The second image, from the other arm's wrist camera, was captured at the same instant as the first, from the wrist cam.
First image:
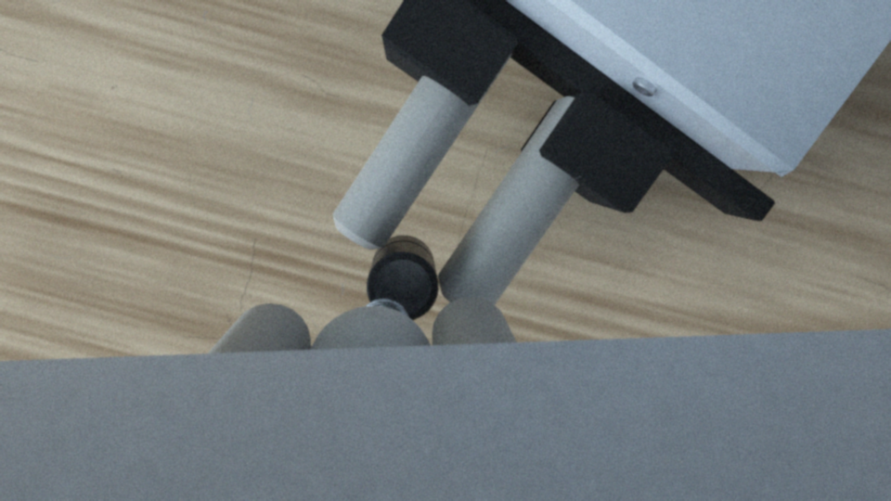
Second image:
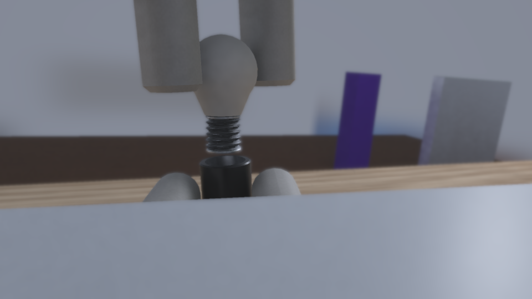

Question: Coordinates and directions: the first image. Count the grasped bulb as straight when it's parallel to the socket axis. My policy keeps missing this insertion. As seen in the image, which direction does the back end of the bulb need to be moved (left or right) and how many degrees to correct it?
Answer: Right, 3 degrees
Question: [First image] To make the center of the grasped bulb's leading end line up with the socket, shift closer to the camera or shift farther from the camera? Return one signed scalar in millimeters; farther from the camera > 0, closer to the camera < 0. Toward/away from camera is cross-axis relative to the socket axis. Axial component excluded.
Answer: -8
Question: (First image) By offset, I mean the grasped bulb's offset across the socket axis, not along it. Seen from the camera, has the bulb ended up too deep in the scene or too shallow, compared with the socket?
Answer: Too deep
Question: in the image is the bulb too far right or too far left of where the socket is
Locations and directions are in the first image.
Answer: too far left
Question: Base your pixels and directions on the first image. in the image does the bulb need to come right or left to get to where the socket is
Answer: right
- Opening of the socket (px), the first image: (402, 287)
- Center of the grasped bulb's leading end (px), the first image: (384, 324)
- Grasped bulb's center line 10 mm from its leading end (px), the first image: (379, 339)
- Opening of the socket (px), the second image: (225, 160)
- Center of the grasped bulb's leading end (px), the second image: (223, 150)
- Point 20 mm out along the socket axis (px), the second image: (221, 95)
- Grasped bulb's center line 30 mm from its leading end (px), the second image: (221, 58)
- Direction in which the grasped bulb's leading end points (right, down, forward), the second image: [0.00, 0.98, 0.18]
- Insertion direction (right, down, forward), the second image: [0.03, 0.98, 0.21]
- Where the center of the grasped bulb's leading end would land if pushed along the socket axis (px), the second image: (223, 154)
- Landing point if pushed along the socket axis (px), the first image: (384, 322)
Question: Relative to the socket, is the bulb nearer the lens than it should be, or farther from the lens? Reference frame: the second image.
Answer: Farther
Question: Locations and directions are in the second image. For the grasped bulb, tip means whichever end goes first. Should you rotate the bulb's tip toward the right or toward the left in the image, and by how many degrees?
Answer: Toward the right, 2°
